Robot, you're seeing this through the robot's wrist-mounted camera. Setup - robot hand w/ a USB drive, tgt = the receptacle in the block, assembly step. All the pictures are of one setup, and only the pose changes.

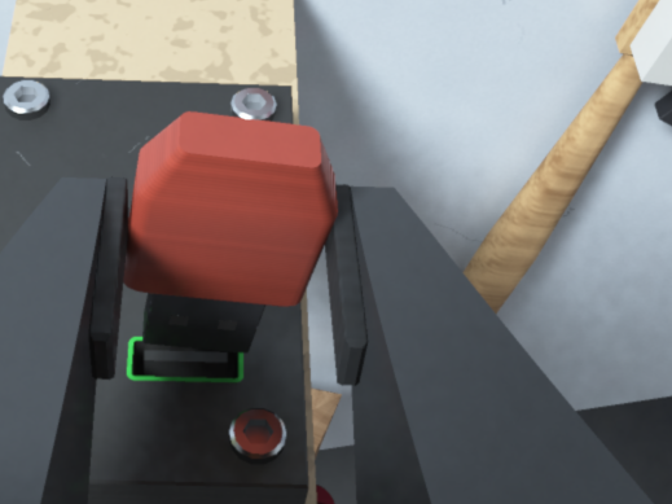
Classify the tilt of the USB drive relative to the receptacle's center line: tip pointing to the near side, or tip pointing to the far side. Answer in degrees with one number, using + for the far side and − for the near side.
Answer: 0
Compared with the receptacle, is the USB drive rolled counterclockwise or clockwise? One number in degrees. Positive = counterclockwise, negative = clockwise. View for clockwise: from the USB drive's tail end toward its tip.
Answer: 0
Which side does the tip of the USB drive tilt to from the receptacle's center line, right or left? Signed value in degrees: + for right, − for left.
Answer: -8
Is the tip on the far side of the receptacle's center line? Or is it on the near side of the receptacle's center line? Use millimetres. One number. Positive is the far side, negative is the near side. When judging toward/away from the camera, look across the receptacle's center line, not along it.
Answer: 1.4
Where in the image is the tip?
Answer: (195, 332)
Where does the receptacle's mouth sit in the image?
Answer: (185, 359)
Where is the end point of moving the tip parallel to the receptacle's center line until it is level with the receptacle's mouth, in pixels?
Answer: (195, 349)

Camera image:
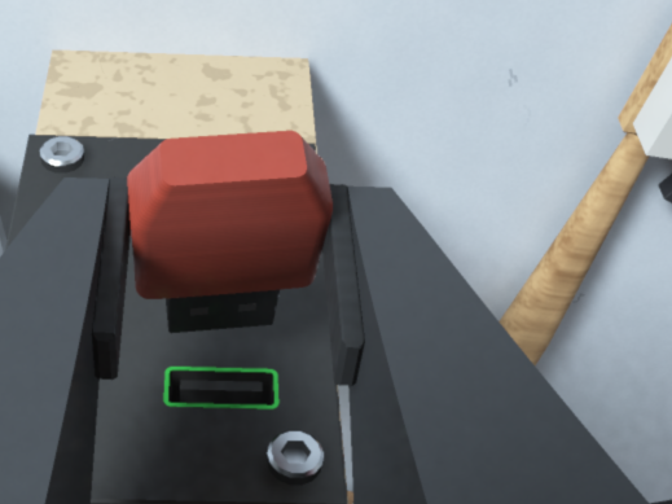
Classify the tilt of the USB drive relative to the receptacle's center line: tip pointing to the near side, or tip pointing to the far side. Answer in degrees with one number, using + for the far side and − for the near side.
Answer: 17
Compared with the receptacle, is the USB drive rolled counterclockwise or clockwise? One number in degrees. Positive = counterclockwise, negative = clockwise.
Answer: 7
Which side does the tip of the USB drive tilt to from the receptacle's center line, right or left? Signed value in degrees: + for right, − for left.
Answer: -1
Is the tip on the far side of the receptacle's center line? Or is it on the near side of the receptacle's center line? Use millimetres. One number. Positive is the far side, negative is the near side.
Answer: 5.2
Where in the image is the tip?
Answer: (219, 312)
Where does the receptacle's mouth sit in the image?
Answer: (221, 387)
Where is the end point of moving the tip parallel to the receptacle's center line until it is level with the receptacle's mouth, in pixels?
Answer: (217, 352)

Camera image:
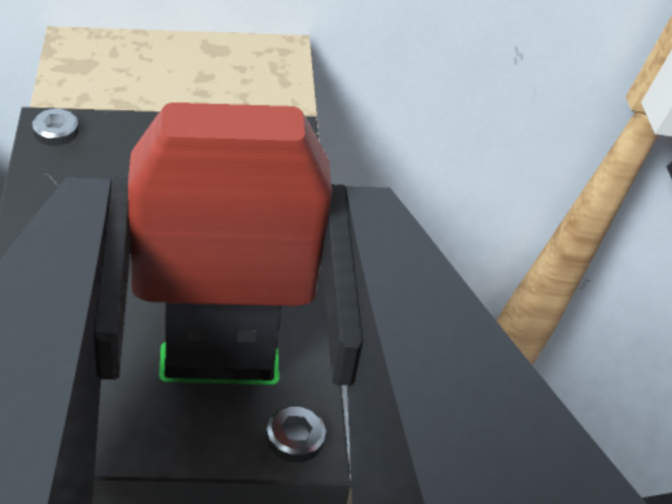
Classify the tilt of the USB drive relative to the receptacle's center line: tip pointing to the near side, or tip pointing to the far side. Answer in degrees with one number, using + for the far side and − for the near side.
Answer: 0
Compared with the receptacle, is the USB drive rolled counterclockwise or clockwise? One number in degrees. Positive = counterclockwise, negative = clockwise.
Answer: 0
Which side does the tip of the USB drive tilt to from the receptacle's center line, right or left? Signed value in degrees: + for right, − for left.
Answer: 0
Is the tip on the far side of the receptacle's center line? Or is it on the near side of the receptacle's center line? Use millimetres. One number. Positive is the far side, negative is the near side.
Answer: 0.0
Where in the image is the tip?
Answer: (219, 353)
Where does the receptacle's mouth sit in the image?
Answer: (219, 362)
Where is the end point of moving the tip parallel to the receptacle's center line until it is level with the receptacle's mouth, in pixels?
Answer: (219, 362)

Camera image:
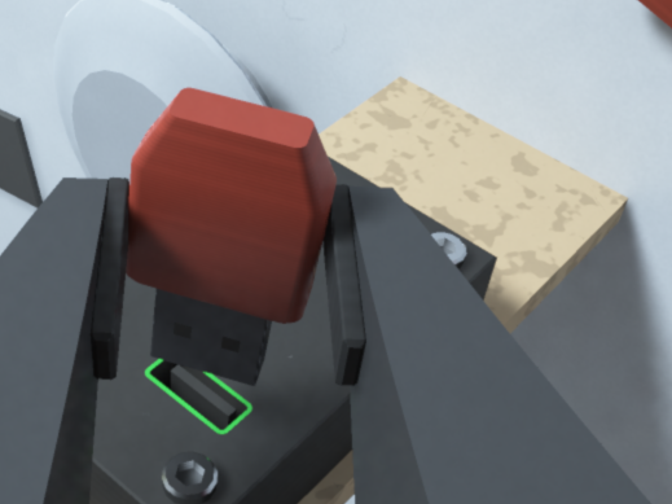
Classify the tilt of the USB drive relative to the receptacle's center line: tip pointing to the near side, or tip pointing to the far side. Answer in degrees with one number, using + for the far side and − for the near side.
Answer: -3
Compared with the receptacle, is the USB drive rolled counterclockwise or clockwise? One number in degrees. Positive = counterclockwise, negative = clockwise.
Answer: 27
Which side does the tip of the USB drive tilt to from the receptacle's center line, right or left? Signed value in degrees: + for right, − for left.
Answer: -4
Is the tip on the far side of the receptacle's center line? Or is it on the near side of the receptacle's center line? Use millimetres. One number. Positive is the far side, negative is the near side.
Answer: -3.4
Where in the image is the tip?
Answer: (207, 358)
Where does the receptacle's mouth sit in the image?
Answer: (197, 390)
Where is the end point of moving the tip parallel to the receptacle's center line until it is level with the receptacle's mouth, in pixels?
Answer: (205, 414)

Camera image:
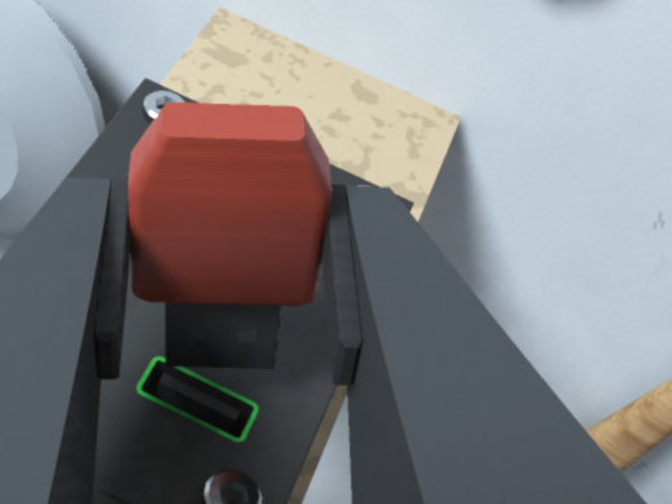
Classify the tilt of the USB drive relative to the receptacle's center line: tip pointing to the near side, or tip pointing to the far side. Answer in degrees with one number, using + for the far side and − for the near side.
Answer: -1
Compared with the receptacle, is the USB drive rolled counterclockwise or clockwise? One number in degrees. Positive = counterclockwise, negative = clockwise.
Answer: 22
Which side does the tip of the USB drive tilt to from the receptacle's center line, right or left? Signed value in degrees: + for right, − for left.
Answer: 11
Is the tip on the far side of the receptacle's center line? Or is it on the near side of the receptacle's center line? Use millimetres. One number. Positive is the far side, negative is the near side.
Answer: 4.0
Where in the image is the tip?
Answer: (219, 353)
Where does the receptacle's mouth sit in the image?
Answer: (197, 398)
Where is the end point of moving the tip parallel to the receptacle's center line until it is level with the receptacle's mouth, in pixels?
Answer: (212, 372)

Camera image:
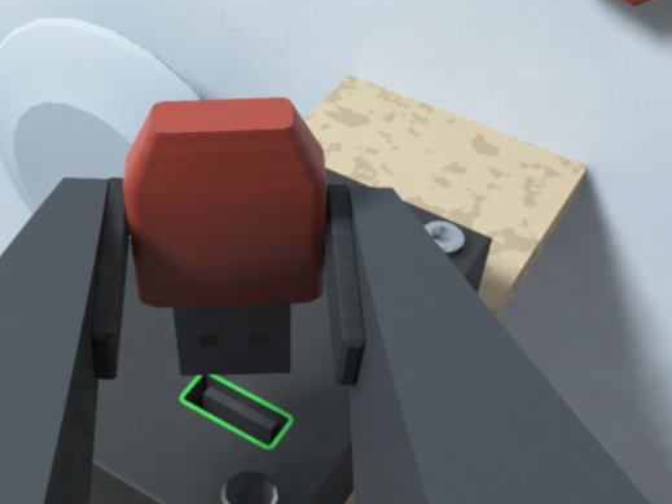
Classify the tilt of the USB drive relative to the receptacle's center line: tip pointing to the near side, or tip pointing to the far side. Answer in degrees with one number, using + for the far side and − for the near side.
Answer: -2
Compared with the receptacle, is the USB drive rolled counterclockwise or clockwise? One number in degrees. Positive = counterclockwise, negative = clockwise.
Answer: 33
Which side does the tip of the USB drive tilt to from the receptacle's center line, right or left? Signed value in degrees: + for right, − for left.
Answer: 4
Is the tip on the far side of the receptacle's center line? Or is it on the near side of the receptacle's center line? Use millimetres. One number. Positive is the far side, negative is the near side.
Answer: -2.0
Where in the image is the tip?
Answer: (235, 360)
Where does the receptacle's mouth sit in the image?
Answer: (235, 409)
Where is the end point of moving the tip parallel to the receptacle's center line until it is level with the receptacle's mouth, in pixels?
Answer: (233, 422)

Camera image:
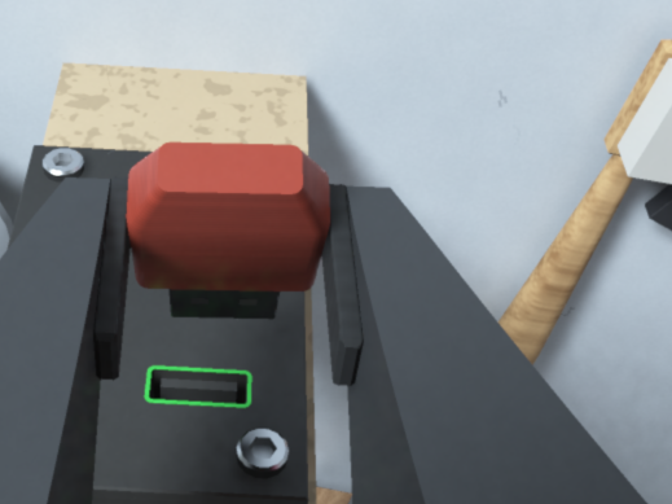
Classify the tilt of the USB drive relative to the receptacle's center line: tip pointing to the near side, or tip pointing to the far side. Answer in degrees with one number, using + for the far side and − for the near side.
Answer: 21
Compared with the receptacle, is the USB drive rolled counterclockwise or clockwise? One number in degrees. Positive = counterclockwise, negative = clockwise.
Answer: 2
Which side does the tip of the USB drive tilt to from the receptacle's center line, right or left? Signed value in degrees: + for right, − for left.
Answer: 0
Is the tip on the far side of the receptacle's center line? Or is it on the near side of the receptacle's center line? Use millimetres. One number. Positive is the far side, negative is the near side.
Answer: 0.8
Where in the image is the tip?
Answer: (223, 300)
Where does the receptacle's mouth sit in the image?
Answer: (198, 386)
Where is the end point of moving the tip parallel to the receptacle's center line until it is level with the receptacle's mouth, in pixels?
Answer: (218, 382)

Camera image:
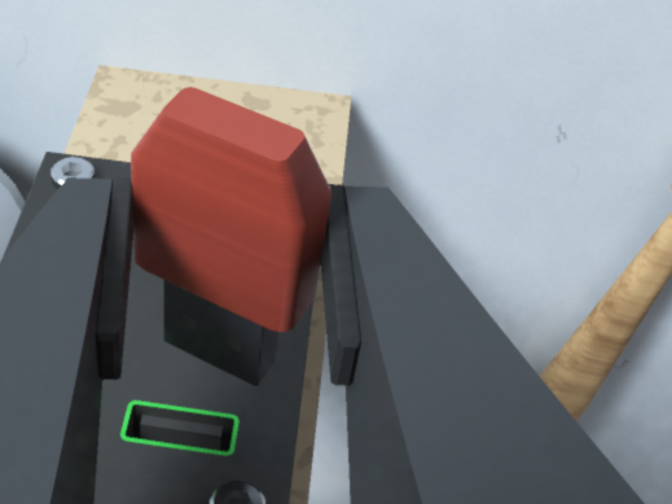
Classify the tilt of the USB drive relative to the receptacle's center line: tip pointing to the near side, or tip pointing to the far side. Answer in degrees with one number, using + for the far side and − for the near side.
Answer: 1
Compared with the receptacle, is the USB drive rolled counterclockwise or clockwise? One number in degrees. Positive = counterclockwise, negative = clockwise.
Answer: -22
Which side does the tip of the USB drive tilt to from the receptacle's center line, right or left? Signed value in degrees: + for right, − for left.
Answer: 0
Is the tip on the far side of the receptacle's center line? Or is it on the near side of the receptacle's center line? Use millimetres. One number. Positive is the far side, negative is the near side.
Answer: 2.9
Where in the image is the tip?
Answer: (219, 351)
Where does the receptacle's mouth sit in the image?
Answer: (180, 427)
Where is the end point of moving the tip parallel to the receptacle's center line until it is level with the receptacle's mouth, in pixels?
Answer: (216, 408)
